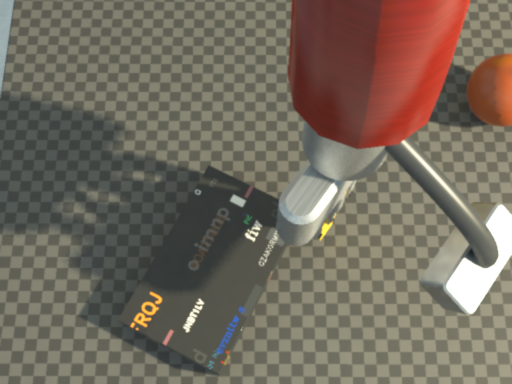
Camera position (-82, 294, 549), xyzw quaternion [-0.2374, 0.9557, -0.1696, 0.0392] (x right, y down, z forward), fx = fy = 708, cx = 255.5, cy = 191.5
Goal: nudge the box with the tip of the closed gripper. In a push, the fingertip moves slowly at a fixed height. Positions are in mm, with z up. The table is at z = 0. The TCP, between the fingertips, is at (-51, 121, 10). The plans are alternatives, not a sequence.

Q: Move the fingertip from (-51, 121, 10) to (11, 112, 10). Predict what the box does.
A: It slides, and turns counterclockwise by about 30° (seen from above).

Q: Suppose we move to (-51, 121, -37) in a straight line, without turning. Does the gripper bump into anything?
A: Yes

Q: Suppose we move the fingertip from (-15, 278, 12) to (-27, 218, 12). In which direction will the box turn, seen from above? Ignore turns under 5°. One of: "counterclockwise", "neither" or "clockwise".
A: counterclockwise
